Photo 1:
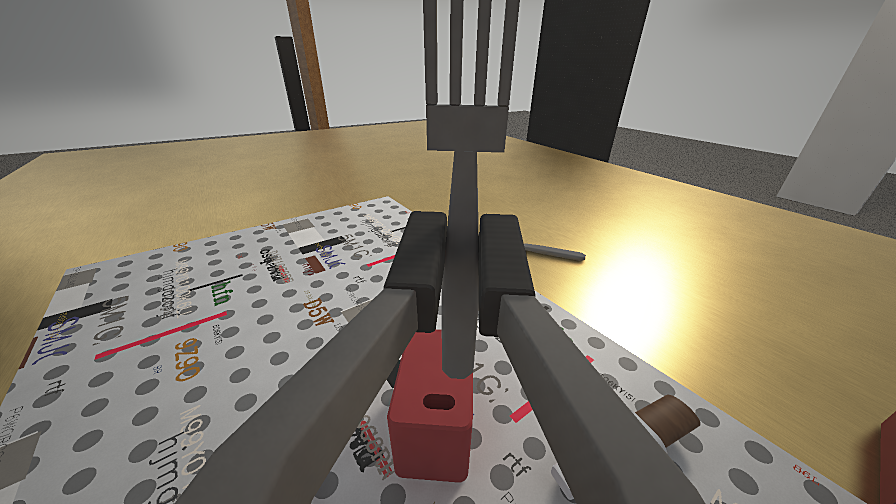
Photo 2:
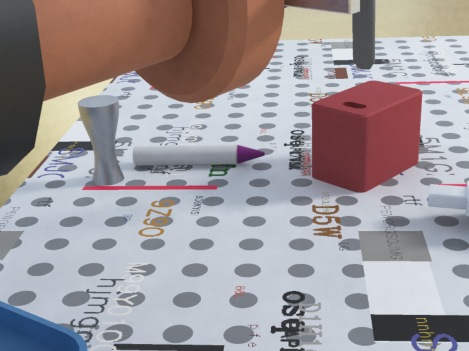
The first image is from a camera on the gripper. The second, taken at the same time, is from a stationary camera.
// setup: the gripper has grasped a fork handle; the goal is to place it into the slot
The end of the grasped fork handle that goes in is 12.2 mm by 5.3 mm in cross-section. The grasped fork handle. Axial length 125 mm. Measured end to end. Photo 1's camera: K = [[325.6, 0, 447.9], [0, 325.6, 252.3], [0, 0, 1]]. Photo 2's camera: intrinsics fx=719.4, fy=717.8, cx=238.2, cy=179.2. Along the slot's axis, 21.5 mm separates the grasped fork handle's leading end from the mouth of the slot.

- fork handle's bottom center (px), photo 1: [457, 375]
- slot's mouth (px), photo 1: [439, 401]
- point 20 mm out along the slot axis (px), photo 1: [438, 370]
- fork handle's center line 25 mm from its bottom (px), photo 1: [459, 330]
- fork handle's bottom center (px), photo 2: [363, 68]
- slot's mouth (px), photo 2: [354, 105]
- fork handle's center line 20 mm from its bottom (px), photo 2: [363, 28]
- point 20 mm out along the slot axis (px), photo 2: [354, 67]
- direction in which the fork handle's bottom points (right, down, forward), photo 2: [0.08, 0.90, 0.44]
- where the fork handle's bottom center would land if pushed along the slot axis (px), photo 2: [362, 109]
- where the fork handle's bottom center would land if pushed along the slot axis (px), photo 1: [456, 408]
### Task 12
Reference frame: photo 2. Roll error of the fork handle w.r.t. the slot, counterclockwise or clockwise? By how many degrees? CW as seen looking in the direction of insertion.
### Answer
0°
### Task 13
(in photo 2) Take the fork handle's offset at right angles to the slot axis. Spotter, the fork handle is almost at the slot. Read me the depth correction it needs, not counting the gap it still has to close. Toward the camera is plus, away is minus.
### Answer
-6.8 mm
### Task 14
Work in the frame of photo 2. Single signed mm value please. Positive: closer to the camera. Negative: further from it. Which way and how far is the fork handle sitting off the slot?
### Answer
6.8
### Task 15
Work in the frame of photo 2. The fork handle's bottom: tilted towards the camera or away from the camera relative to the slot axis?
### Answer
away
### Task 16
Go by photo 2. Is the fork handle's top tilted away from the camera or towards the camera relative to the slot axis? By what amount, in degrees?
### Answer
2° towards
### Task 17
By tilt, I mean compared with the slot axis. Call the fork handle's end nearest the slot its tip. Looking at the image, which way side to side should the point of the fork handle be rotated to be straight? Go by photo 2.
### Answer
Left
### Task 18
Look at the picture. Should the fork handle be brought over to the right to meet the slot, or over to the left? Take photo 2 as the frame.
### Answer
left
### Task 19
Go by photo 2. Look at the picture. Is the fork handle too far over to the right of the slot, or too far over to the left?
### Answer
right
